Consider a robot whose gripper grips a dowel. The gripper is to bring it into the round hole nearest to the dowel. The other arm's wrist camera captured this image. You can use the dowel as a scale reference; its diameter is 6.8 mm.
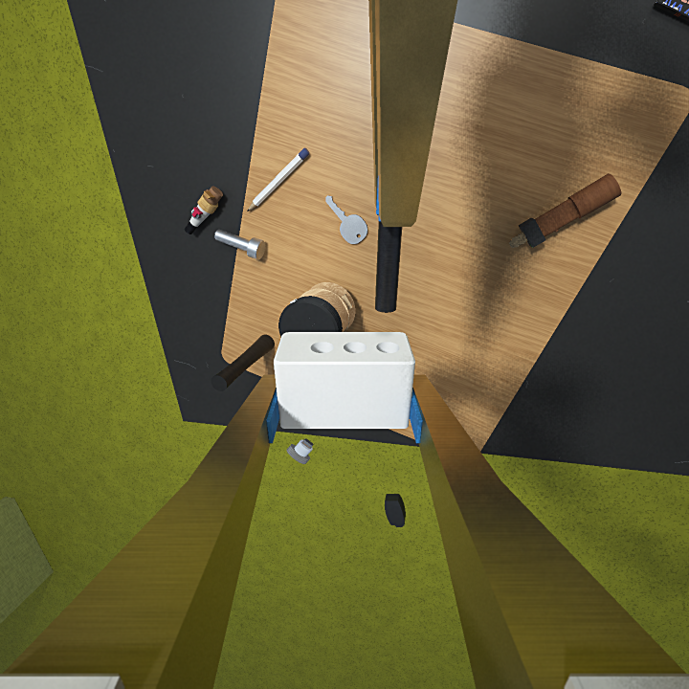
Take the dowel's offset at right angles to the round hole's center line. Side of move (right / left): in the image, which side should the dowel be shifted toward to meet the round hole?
Right
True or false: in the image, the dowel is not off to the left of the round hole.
False
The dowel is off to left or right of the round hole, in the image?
Left
